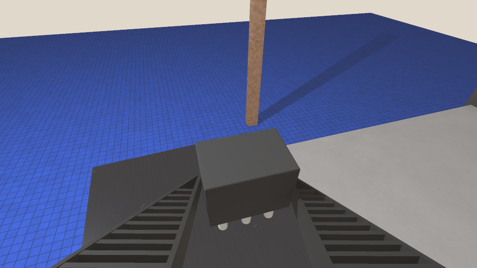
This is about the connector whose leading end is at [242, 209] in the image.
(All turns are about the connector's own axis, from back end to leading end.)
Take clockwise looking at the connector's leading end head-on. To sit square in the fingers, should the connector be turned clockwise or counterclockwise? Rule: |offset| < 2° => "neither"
Counterclockwise
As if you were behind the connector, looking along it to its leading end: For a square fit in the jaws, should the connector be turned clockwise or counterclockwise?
Clockwise
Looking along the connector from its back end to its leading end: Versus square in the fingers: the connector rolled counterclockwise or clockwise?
Counterclockwise
